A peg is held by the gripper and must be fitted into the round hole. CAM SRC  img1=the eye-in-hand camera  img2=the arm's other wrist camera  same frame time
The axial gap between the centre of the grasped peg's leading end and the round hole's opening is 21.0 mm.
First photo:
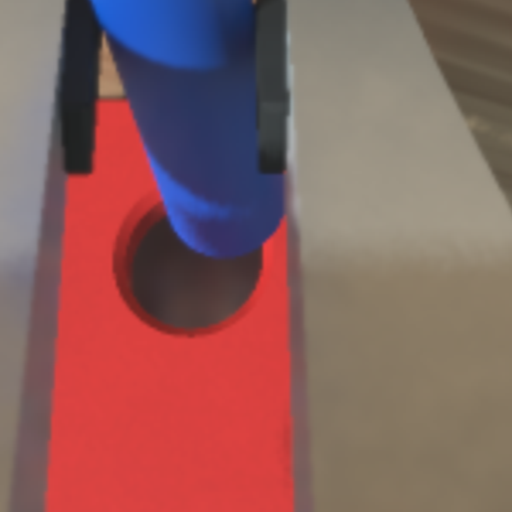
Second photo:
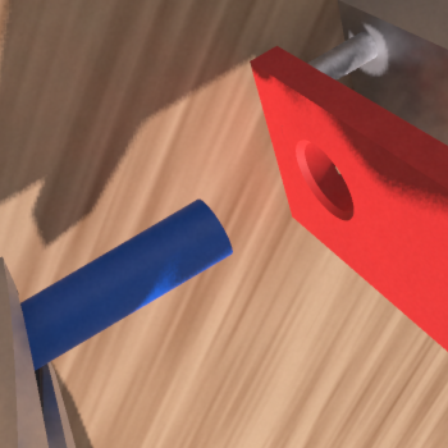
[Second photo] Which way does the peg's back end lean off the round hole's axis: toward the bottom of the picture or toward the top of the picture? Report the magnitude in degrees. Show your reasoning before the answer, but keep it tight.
Leading end at (214, 226)
30 mm back along its center line: (53, 321)
If it were straight, that would be at (53, 321)
The difference has a component of 0.0 px toward the top of the picture
At about 6.31 px/mm, that's 0.0 / 6.31 = 0.0 mm
Its back end leans asin(0.0 / 30) = 0° that way
So: 0°
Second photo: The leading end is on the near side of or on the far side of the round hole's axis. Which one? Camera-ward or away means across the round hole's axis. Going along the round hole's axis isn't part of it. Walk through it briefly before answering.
The second photo: leading end at (214, 226), round hole at (323, 180)
The first photo: leading end at (226, 197), round hole at (192, 255)
Let g be the gap along the axis, d the offset away from the second photo's camera, and s the offset downward in the second photo
s ≈ -2.6 mm
In the second photo it looks 18.0 mm out along the axis: 0.94 g + 0.35 d = 18.0
In the first photo it looks 3.5 mm out along the axis: 0.31 g + 0.86 d - 0.4 s = 3.5
Solving: g = 20.9 mm, d = -4.7 mm
So: near side
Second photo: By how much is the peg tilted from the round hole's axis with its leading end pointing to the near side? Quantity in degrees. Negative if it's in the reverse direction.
0
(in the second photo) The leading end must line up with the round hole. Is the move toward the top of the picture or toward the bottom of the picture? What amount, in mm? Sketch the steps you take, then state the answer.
Leading end at (214, 226), round hole at (323, 180)
Gap along the axis ≈ 21.0 mm
Pushed straight in, it lands at (324, 162)
Its miss has a component of 15.8 px toward the top of the picture
Scale that way ≈ 6.09 px/mm
Offset = 15.8 / 6.09 = 2.6 mm
So: down, 2.6 mm
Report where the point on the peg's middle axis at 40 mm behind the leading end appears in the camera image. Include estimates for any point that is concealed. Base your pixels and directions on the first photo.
(175, 4)
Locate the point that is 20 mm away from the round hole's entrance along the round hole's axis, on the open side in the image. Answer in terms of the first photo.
(169, 185)
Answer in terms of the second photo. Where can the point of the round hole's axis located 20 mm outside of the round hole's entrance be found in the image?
(222, 240)
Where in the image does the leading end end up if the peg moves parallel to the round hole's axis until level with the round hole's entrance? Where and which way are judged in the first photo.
(246, 269)
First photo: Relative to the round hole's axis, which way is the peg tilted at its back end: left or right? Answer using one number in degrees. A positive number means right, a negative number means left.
0
